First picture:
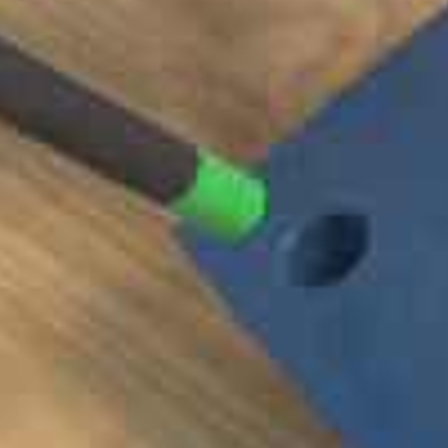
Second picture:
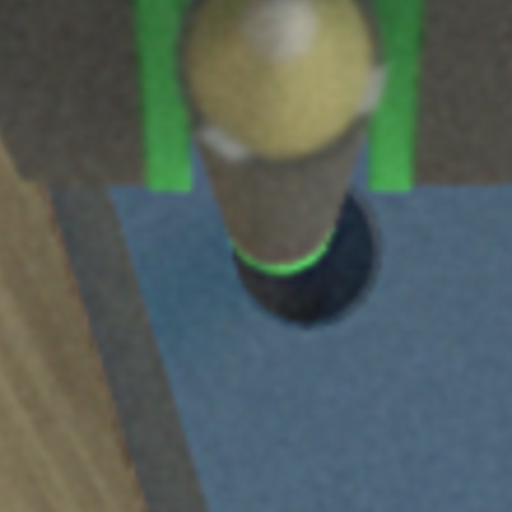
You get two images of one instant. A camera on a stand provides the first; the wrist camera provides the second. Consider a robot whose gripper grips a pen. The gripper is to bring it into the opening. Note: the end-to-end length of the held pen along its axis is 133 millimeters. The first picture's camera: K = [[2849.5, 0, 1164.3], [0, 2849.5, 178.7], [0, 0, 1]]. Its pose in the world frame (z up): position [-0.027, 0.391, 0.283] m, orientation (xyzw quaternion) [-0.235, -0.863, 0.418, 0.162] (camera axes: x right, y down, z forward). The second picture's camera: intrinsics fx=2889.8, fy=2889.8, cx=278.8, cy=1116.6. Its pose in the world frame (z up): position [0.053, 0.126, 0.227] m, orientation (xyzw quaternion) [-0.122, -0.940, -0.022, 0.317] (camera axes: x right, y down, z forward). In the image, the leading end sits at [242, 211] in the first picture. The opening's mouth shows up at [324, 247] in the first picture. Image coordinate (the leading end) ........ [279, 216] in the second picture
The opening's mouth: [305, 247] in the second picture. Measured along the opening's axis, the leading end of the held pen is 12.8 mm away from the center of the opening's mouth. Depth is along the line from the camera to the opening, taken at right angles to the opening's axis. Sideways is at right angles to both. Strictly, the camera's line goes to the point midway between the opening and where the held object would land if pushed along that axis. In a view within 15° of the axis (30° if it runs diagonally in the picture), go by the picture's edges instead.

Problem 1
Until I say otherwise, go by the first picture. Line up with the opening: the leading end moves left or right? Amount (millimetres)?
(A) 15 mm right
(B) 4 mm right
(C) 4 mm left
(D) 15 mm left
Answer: B
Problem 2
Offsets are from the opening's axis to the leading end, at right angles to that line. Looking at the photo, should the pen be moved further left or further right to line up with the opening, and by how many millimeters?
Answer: Further right, 4 mm
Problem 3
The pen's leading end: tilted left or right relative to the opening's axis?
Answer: right
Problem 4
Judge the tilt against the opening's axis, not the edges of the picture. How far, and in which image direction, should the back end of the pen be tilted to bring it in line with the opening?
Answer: 13° to the right
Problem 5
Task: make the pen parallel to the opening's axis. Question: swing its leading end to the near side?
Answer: yes
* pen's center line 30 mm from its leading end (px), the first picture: [79, 123]
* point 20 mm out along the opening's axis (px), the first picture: [245, 165]
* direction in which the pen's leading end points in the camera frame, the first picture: [0.40, 0.37, 0.84]
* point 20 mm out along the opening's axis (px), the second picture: [356, 204]
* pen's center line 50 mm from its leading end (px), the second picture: [279, 172]
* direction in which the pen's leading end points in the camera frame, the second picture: [0.00, -0.25, 0.97]
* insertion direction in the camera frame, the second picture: [-0.19, -0.13, 0.97]
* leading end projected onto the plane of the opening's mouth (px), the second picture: [249, 242]
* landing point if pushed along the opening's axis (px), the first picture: [292, 263]
